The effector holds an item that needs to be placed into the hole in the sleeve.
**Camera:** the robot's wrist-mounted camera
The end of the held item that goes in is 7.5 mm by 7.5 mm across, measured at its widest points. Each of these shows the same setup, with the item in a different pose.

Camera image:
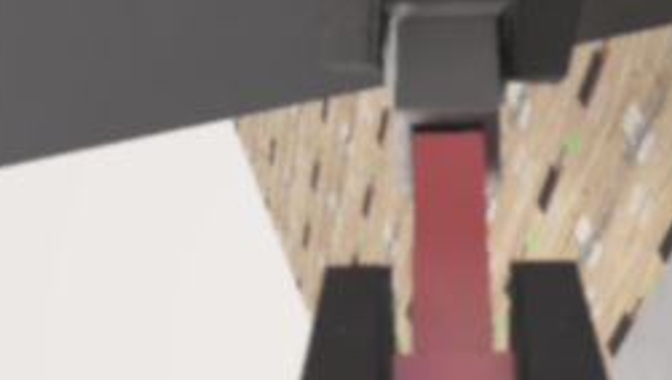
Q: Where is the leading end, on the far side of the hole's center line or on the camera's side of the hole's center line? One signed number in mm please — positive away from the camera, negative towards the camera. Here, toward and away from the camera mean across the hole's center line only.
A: 0
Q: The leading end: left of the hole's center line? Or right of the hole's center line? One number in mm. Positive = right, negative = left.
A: 0
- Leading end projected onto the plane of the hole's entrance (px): (448, 152)

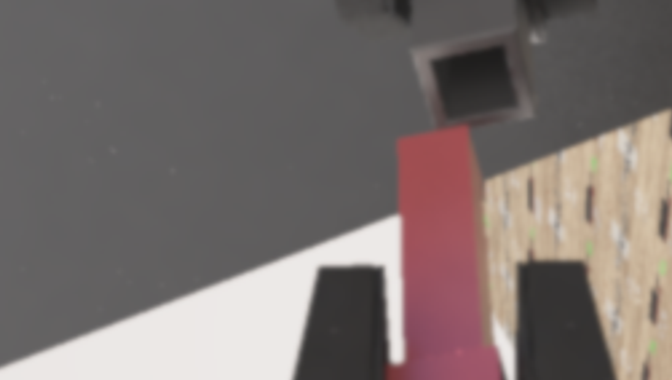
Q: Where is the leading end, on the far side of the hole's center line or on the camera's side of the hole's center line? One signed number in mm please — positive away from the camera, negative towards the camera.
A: 7
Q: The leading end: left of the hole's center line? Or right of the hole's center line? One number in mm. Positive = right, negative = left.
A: -4
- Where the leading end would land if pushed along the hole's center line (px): (440, 140)

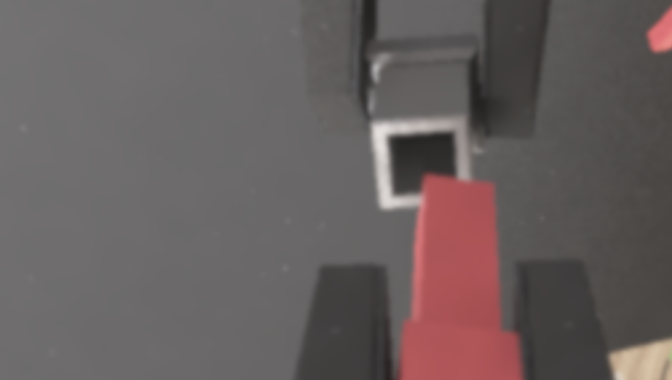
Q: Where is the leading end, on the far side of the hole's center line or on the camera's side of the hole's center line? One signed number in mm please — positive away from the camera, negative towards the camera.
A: 0
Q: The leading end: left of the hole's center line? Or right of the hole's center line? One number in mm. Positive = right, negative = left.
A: 4
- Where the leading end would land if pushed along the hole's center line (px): (454, 163)

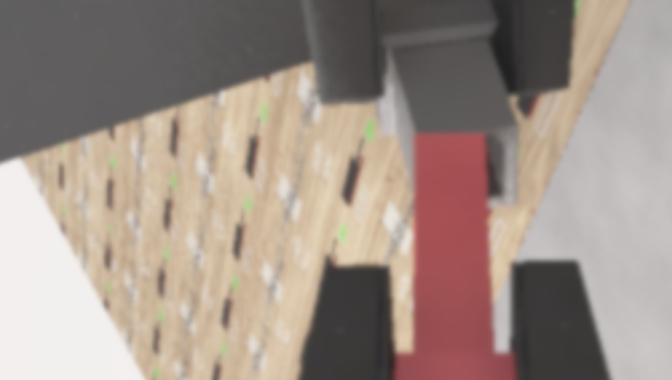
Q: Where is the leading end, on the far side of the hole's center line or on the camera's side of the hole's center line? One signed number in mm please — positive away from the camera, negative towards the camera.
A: -5
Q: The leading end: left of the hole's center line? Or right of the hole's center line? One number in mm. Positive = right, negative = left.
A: -2
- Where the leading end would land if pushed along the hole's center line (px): (444, 149)
